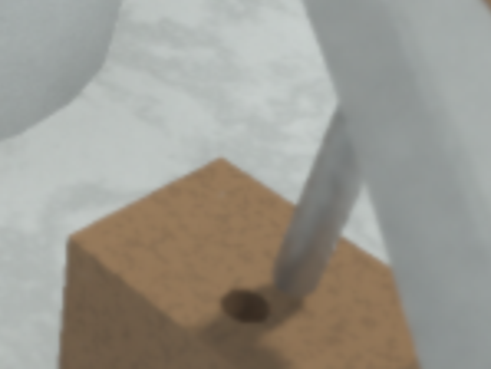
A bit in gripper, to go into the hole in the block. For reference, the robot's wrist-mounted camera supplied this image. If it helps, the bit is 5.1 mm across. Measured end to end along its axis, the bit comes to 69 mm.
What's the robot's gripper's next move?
Swing the bit's top 7° to the left and 18° away from the viewer, pivoting on its leading end. Move the bit 4.5 mm to the left and 2.2 mm toward the viewer. Then push it straight in.

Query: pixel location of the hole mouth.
[245, 304]

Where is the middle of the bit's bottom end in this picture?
[293, 278]

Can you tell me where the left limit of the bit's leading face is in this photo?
[275, 273]

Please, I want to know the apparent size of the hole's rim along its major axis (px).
51 px

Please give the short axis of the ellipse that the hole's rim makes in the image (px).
32 px

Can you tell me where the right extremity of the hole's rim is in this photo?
[270, 310]

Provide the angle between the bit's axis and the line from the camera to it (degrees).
33°

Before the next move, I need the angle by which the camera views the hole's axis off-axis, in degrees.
49°

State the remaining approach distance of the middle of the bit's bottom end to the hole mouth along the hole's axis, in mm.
3.2 mm

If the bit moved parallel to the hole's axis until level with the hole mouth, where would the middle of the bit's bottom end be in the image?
[290, 300]

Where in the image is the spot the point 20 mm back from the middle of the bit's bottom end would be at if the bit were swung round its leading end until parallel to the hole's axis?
[319, 126]
